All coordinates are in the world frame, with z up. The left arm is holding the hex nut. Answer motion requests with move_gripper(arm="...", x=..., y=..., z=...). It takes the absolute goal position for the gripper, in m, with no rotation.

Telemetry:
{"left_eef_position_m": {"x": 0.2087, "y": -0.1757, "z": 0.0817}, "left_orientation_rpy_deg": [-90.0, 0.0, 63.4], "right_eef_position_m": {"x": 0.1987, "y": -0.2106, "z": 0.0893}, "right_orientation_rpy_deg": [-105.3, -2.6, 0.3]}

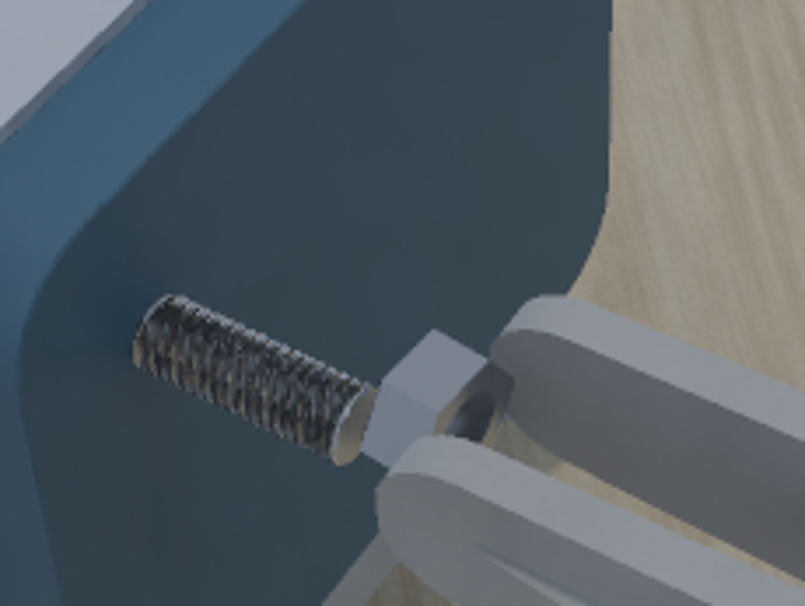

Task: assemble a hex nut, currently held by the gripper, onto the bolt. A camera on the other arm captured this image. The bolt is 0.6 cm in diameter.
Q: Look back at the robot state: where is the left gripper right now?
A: {"x": 0.2087, "y": -0.1757, "z": 0.0817}
